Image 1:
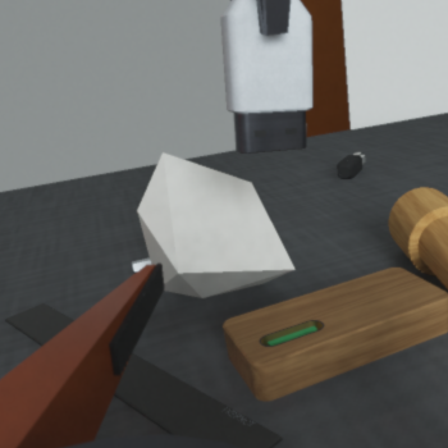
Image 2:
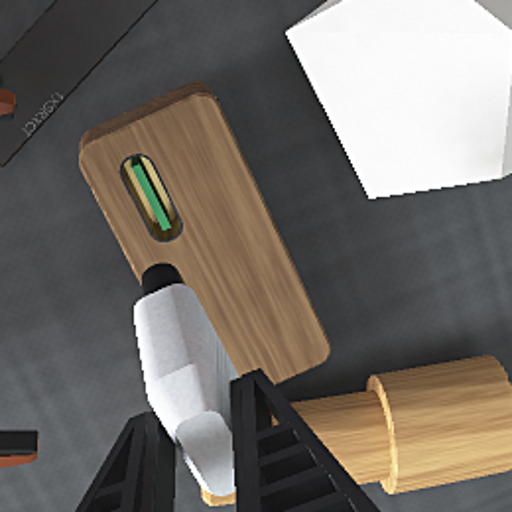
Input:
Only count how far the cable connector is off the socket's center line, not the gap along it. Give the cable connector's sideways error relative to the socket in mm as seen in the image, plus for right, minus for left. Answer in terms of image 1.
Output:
+1.3 mm

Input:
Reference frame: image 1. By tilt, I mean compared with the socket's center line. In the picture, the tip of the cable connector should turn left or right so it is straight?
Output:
right

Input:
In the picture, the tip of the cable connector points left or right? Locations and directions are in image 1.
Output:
left

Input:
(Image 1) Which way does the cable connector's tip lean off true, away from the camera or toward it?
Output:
Toward

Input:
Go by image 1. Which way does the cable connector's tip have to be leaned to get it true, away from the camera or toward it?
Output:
Away

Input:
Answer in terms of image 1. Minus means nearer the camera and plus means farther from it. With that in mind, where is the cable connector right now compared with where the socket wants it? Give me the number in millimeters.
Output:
+2.2 mm

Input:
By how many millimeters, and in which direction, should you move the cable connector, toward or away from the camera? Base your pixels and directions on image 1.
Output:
2.2 mm toward the camera

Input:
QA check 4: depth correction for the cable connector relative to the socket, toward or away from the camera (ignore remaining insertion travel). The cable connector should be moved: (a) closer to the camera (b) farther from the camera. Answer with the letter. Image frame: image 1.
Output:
a
